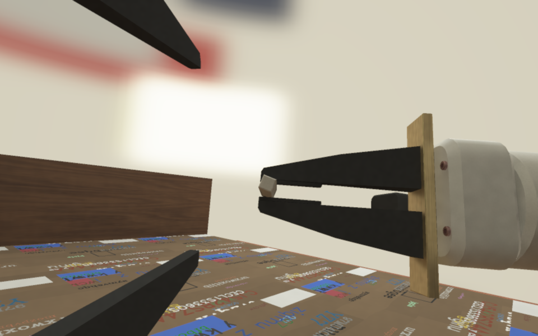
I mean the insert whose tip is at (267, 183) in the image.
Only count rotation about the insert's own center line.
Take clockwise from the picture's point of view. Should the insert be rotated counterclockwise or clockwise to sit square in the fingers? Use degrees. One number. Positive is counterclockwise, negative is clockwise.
+18

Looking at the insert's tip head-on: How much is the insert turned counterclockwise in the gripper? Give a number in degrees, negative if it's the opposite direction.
-18

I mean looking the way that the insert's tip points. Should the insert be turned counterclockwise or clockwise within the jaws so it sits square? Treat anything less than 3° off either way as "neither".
clockwise
